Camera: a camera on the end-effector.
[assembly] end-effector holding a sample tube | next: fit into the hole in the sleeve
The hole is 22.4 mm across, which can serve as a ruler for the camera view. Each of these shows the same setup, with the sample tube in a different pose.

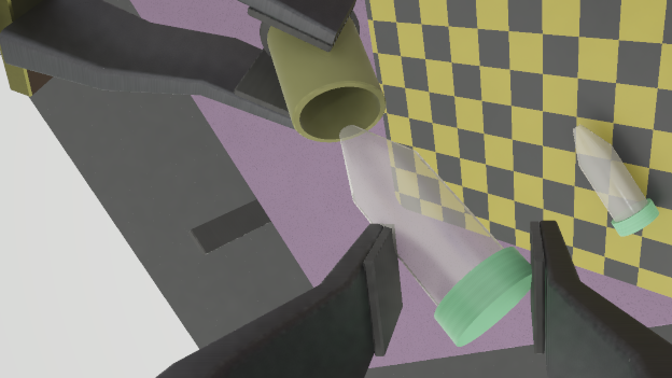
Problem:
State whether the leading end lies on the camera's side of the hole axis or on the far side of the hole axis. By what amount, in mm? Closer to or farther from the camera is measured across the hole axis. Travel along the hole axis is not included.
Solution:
2.9 mm to the far side

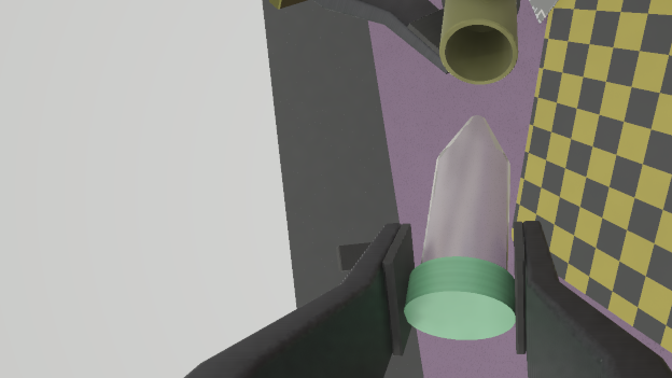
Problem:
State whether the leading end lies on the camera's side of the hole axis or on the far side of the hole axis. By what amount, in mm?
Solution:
8.0 mm to the far side

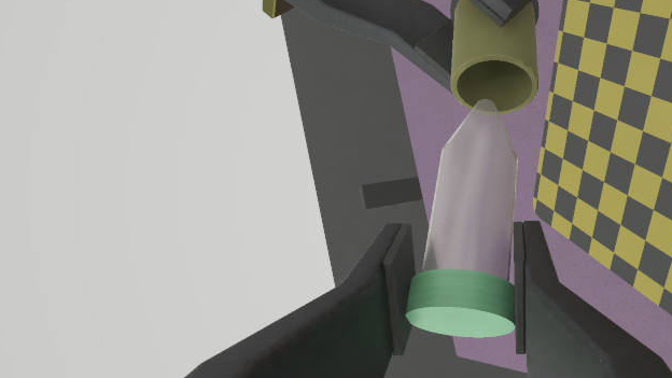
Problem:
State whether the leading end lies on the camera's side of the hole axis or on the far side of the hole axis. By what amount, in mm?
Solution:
4.2 mm to the far side

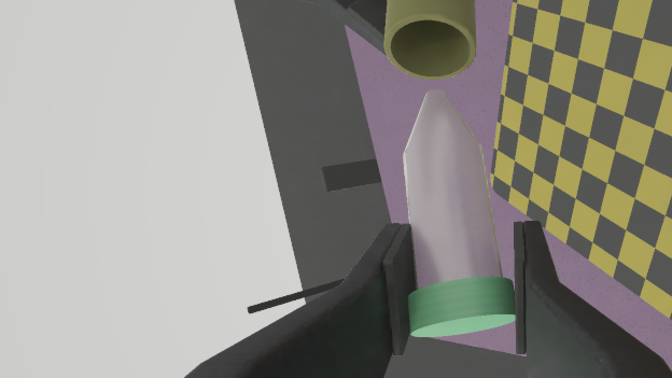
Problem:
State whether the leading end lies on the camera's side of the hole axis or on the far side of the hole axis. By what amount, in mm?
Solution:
7.1 mm to the far side

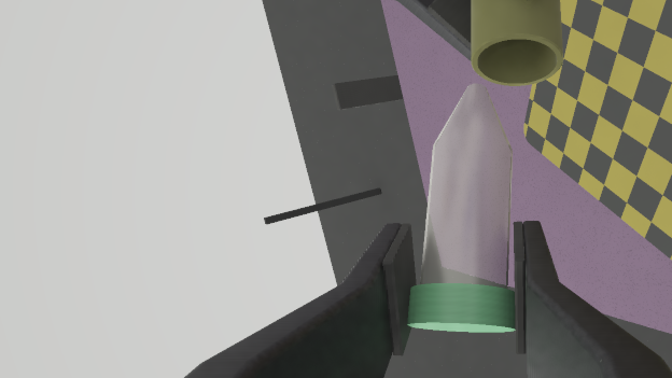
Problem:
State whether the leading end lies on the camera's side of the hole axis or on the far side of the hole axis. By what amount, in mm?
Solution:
3.4 mm to the far side

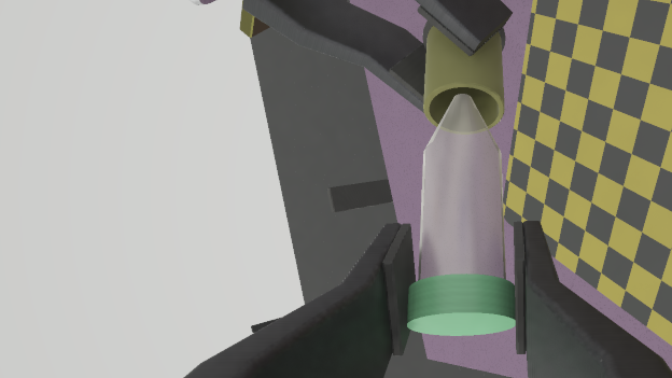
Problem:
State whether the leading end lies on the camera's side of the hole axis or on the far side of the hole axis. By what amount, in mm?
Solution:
12.1 mm to the camera's side

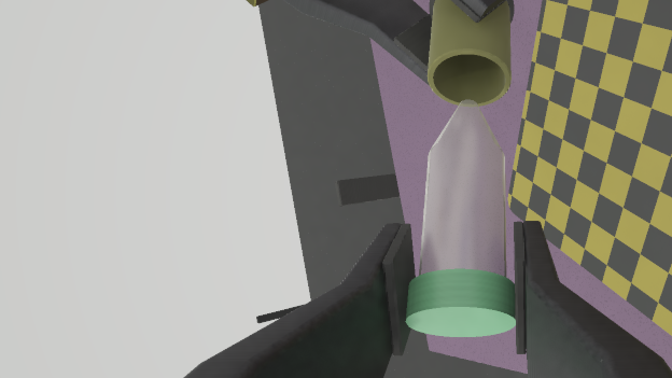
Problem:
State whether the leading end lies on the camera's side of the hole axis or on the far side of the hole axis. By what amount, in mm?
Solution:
0.0 mm

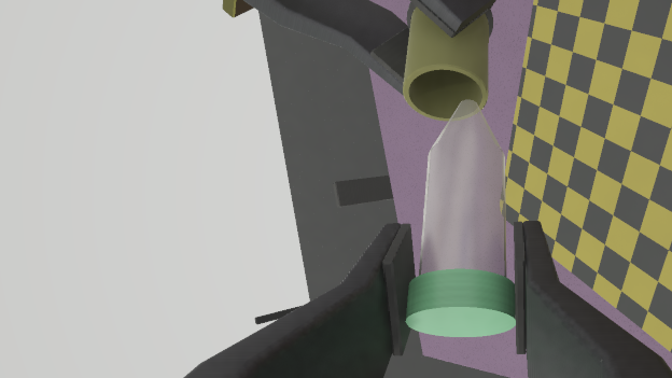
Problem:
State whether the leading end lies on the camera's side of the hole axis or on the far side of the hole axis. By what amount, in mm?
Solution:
1.6 mm to the camera's side
